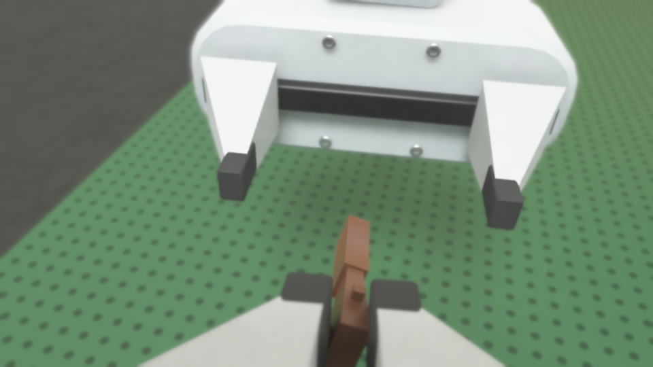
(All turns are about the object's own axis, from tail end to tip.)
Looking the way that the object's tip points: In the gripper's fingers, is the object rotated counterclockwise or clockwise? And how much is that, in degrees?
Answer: 17° clockwise

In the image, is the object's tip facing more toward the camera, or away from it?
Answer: away

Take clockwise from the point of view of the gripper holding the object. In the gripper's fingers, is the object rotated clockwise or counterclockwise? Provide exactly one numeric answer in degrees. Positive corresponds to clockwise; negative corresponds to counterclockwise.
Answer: 17

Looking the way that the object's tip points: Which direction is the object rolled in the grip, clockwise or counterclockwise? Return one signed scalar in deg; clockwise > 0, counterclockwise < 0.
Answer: 17
